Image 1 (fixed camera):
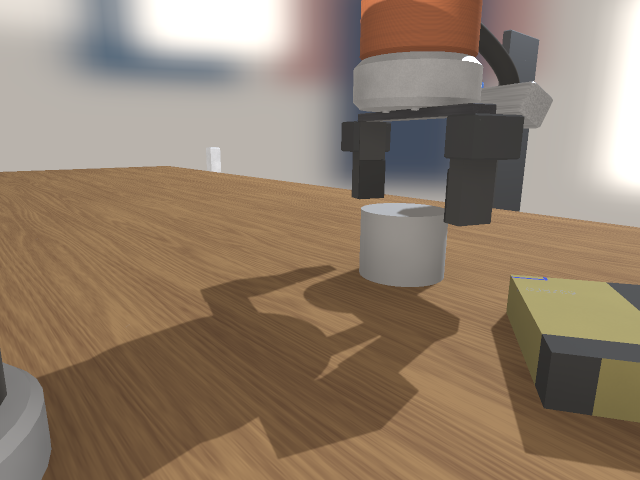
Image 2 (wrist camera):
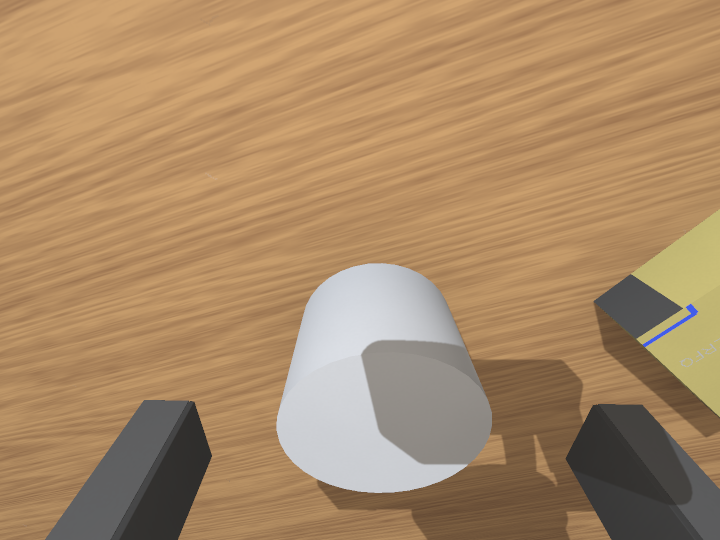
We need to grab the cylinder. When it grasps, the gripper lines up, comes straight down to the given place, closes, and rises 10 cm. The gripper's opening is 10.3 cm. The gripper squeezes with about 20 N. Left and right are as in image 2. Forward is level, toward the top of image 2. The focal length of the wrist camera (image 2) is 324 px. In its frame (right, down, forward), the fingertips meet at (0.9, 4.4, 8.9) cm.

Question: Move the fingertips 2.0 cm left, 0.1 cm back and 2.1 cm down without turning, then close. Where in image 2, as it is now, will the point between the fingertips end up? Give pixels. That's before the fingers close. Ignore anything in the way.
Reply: (327, 376)

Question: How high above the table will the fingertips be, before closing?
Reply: 2.7 cm

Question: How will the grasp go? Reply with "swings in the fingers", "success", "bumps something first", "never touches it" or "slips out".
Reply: success
